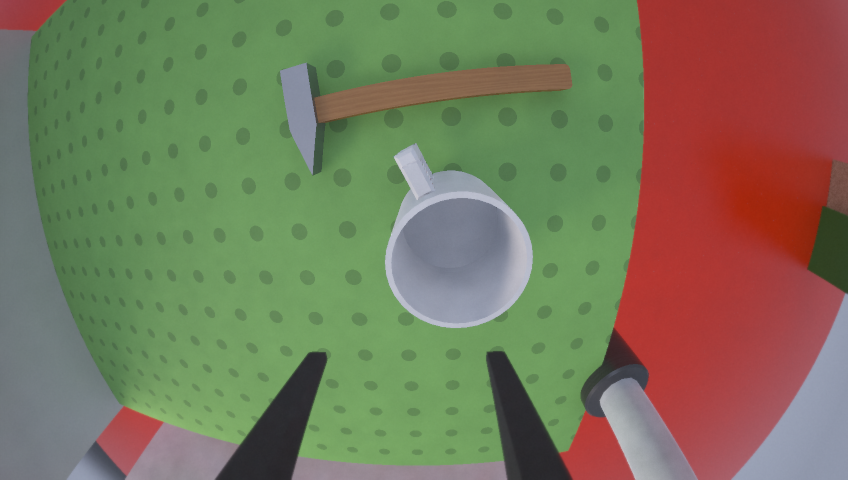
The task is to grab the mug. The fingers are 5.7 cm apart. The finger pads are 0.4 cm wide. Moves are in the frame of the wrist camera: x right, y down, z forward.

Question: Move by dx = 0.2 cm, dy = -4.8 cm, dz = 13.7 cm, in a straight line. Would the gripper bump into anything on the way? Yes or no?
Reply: No

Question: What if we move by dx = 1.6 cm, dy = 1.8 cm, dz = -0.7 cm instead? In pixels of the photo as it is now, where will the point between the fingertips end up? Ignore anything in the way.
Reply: (449, 411)

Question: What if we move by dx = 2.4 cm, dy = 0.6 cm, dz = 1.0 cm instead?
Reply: (468, 361)

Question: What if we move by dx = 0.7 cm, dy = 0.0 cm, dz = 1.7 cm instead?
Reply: (424, 343)

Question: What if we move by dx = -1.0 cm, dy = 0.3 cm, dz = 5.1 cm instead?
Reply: (390, 327)
